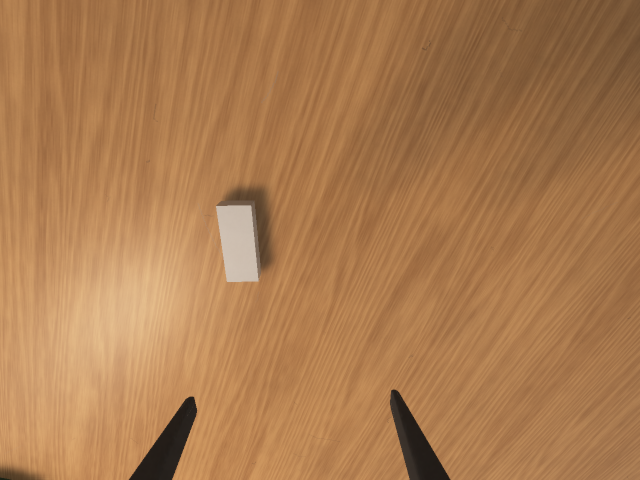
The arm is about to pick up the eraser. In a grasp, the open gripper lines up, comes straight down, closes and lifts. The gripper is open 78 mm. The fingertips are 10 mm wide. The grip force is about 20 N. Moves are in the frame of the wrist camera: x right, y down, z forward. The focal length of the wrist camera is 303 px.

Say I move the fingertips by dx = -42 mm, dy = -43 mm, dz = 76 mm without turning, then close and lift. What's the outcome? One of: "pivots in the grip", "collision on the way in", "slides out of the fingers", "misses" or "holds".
holds

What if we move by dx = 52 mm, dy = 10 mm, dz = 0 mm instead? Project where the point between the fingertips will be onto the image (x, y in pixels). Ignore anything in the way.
(422, 425)
